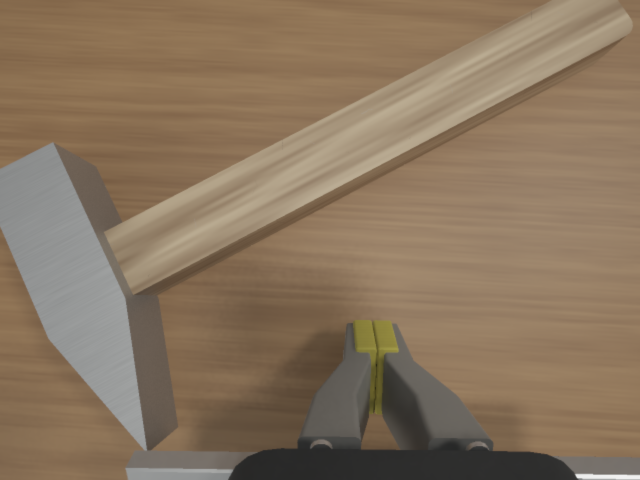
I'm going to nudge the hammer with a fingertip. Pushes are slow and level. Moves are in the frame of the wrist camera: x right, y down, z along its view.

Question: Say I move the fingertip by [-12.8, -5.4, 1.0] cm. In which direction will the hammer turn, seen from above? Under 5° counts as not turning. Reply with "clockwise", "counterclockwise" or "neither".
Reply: counterclockwise
